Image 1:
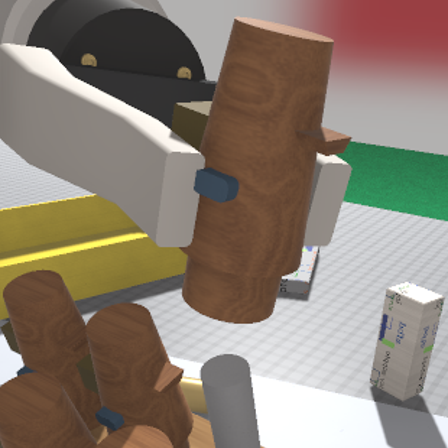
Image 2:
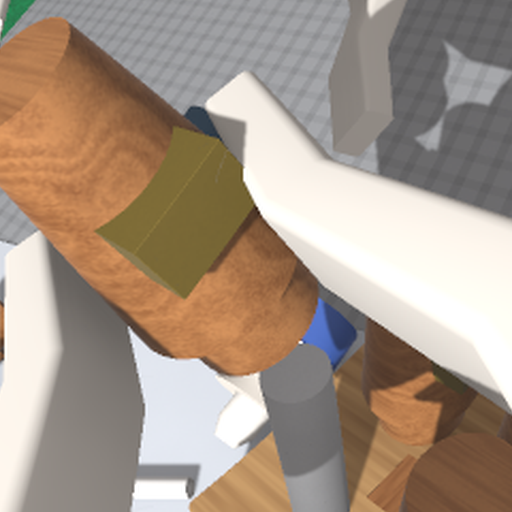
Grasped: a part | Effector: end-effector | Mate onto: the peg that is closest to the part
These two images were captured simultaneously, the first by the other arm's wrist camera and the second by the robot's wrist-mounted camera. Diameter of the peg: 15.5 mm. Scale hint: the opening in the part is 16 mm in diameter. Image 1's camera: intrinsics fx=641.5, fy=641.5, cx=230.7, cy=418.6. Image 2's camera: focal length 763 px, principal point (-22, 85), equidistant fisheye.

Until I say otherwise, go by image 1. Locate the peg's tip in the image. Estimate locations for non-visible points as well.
(224, 370)
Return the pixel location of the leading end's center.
(227, 300)
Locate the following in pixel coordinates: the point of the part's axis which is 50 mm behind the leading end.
(267, 112)
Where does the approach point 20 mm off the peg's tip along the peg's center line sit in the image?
(215, 318)
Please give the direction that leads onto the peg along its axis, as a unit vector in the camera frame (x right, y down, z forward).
[0.12, 0.69, 0.71]
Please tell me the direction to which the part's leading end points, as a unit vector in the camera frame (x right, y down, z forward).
[-0.19, 0.79, 0.58]
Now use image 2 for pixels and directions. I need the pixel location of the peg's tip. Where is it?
(294, 372)
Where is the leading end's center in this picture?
(255, 312)
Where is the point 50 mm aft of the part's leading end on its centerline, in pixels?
(87, 151)
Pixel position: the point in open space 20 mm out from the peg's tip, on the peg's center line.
(281, 311)
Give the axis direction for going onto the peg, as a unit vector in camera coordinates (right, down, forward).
[0.40, 0.82, 0.41]
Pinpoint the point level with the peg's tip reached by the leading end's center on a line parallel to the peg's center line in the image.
(274, 383)
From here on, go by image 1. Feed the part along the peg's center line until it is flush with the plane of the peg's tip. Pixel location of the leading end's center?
(237, 363)
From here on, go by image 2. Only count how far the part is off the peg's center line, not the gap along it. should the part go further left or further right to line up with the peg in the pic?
further right
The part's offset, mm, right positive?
-4.7 mm
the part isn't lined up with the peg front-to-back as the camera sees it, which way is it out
forward, toward the camera
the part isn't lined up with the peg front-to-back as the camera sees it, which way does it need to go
back, away from the camera
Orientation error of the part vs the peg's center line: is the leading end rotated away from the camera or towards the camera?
Away
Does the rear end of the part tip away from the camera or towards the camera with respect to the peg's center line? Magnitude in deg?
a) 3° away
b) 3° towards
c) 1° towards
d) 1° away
b
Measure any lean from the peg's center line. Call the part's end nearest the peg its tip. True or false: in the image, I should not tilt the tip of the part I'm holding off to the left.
False
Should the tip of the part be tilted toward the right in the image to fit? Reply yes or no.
no
